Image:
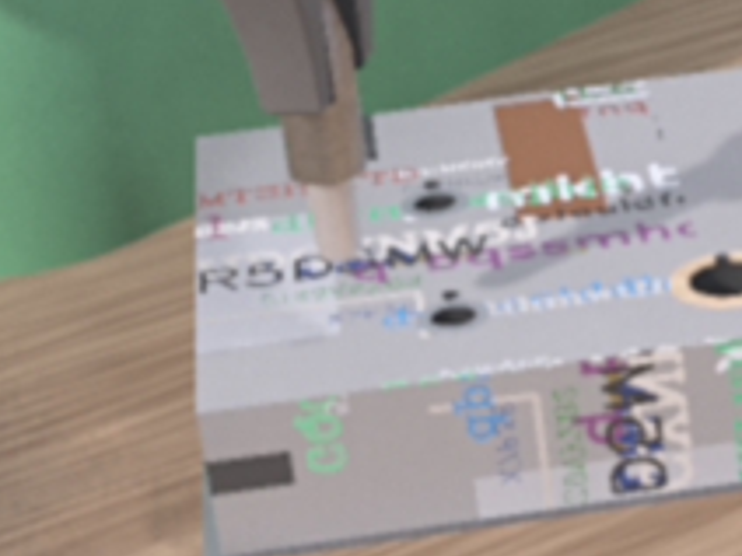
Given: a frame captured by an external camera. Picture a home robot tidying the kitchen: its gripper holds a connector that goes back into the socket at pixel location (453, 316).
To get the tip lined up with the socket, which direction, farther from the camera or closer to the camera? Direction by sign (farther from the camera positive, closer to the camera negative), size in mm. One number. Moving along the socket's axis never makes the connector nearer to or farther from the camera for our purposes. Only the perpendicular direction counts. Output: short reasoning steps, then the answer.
Tip at (340, 255), socket at (453, 316)
Gap along the axis ≈ 11.8 mm
Pushed straight in, it lands at (354, 345)
Its miss has a component of 14.6 px closer to the camera
Scale that way ≈ 3.76 px/mm
Offset = 14.6 / 3.76 = 3.9 mm
=> 3.9
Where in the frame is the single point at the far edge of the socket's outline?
(451, 306)
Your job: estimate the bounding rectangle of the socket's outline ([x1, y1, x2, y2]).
[429, 306, 477, 327]
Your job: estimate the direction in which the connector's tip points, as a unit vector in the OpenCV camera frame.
[0.07, 0.88, 0.47]
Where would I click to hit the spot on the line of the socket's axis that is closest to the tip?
(441, 227)
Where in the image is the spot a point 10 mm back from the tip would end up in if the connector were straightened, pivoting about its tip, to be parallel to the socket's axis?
(329, 177)
